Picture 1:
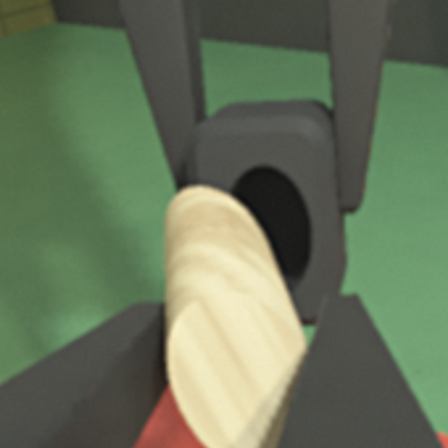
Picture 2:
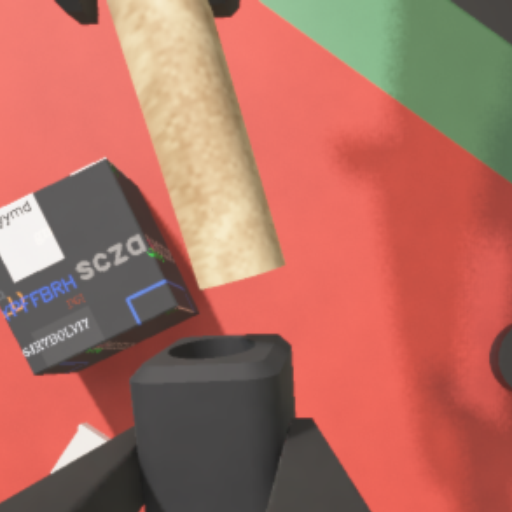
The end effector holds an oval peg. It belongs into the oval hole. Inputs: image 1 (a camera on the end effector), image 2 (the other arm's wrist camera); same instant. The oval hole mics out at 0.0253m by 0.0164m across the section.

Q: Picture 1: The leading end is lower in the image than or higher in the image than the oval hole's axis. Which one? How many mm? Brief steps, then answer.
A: Leading end at [219, 253], oval hole at [268, 233]
Gap along the axis ≈ 13.0 mm
Pushed straight in, it lands at [232, 235]
Its miss has a component of 2.5 px toward the bottom of the picture
Scale that way ≈ 5.32 px/mm
Offset = 2.5 / 5.32 = 0.5 mm
Answer: 0.5 mm lower

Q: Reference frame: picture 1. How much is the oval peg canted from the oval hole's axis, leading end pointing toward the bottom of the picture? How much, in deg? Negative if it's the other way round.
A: 1

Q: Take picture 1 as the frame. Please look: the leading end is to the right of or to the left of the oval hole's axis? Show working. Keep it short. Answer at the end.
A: Leading end at [219, 253], oval hole at [268, 233]
Gap along the axis ≈ 13.0 mm
Pushed straight in, it lands at [232, 235]
Its miss has a component of 35.7 px to the left
Scale that way ≈ 5.47 px/mm
Offset = 35.7 / 5.47 = 6.5 mm
Answer: Left

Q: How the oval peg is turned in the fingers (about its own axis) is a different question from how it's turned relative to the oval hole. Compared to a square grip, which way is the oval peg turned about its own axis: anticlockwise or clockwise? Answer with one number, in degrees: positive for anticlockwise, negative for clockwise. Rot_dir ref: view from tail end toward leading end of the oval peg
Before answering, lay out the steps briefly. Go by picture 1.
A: Across its leading end, its midline runs from [178, 275] to [260, 231]
Square in the fingers, that would run from [172, 258] to [265, 249]
So it's rolled about 23° anticlockwise
Answer: 23

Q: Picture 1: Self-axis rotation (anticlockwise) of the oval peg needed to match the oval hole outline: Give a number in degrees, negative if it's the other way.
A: -23

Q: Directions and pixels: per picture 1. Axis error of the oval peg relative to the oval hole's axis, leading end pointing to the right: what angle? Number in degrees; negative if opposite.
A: -13

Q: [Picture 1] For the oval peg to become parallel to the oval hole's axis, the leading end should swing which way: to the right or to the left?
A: Right
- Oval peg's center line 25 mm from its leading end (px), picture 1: [228, 293]
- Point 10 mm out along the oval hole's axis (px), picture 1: [260, 246]
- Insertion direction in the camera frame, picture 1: [0.01, -0.29, 0.96]
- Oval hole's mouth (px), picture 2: [213, 347]
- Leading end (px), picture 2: [242, 277]
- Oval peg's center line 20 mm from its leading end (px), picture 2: [208, 168]
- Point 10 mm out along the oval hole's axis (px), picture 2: [208, 294]
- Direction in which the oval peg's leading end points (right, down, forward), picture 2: [0.27, 0.93, 0.24]
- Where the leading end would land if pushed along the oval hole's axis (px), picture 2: [247, 345]

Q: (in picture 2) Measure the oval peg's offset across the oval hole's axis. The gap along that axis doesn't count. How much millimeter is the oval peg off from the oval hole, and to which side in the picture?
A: 6.5 mm to the right

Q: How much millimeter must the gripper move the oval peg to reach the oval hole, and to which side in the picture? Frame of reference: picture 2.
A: 6.5 mm to the left
